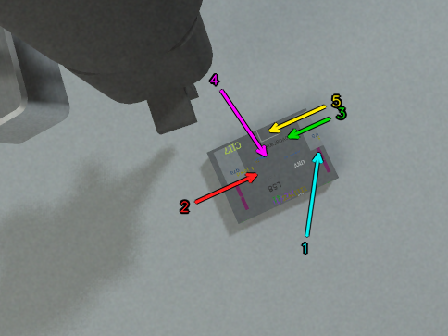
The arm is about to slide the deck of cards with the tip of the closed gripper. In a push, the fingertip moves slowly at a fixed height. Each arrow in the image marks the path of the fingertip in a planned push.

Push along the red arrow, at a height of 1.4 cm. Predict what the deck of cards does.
It slides along with almost no turn.

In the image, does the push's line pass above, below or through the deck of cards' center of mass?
Through it

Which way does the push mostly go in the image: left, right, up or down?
right
